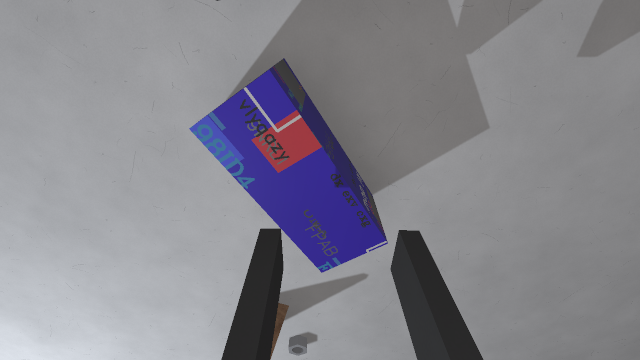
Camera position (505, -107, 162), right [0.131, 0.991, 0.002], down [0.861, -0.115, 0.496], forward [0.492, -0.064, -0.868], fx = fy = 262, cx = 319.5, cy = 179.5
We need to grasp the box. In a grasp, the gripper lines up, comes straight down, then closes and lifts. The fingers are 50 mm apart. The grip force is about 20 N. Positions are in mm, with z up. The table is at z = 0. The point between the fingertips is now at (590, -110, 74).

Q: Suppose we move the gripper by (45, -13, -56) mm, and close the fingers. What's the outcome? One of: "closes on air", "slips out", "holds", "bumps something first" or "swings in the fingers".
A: slips out

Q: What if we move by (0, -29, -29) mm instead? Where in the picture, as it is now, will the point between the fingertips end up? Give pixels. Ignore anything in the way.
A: (283, 214)

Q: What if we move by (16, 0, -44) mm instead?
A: (336, 215)

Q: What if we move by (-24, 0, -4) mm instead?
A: (332, 197)

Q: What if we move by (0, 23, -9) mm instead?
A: (385, 228)
